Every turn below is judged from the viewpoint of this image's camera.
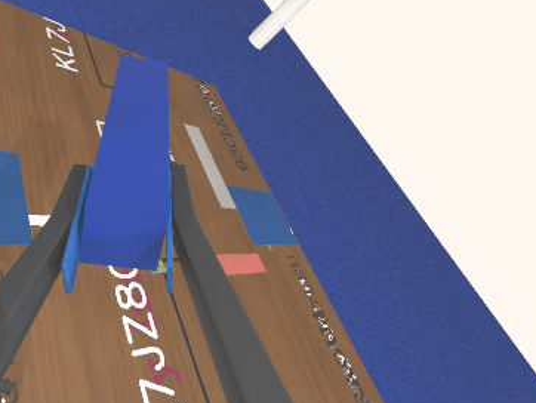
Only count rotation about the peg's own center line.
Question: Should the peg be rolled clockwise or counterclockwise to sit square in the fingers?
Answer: counterclockwise
